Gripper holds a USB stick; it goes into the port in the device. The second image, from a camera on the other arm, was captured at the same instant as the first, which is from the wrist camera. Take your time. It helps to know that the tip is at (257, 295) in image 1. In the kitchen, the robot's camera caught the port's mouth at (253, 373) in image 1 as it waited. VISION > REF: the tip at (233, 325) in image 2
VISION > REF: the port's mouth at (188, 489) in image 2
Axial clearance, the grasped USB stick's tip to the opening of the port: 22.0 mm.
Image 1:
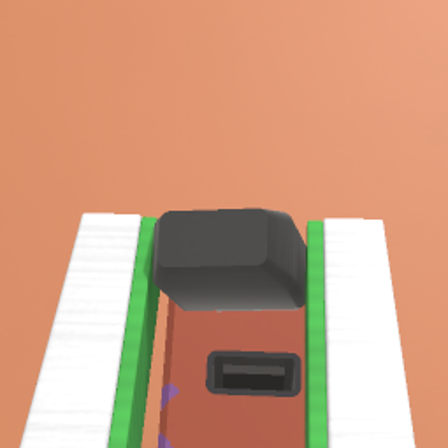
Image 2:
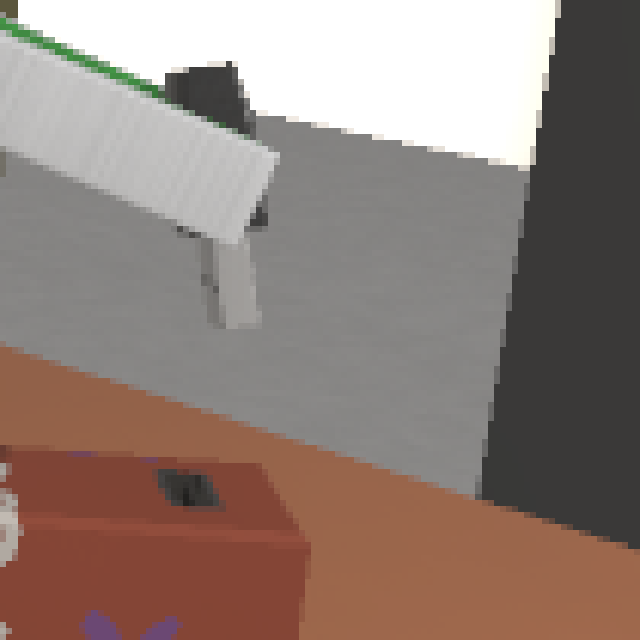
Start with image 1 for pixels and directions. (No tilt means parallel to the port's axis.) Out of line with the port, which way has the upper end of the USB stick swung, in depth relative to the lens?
Toward the lens

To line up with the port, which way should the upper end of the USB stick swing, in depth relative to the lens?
Away from the lens

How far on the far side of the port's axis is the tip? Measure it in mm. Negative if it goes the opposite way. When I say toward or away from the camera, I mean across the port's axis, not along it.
3.0

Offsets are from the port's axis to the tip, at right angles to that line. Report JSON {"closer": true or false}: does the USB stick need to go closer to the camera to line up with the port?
{"closer": true}

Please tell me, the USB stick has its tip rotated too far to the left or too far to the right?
Too far to the right.

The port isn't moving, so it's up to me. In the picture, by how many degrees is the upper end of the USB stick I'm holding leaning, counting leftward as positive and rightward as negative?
10°

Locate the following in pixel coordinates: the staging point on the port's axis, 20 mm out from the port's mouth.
(256, 320)

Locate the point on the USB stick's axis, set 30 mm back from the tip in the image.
(216, 242)

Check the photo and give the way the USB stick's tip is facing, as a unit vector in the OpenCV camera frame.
[0.17, 0.33, 0.93]

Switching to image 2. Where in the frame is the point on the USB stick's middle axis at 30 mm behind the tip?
(201, 87)

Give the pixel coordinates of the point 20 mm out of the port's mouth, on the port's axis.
(207, 338)

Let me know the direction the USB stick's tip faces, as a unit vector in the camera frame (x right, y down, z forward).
[0.15, 0.98, 0.10]

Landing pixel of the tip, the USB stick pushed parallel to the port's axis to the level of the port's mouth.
(211, 491)

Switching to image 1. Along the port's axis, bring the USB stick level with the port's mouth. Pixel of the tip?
(254, 355)

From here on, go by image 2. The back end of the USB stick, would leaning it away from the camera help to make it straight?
No
